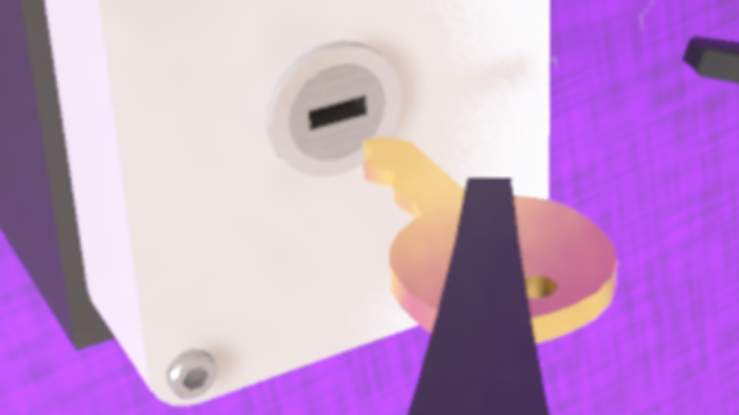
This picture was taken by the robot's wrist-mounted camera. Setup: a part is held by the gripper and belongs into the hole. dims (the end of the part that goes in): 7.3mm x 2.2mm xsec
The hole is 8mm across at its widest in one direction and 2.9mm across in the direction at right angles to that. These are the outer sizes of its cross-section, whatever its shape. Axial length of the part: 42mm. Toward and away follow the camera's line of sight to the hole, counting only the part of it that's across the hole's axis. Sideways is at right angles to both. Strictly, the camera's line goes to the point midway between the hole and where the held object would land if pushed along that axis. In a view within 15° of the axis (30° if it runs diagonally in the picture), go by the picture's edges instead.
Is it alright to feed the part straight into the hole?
Yes. It's lined up and straight, so slide it straight in.
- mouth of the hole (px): [337, 112]
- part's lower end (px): [371, 146]
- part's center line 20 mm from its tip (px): [454, 222]
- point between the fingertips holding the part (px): [491, 245]
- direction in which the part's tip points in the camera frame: [-0.54, -0.39, 0.74]
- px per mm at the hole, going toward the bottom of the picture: 8.0
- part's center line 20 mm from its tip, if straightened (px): [453, 222]
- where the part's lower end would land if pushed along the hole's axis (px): [335, 113]
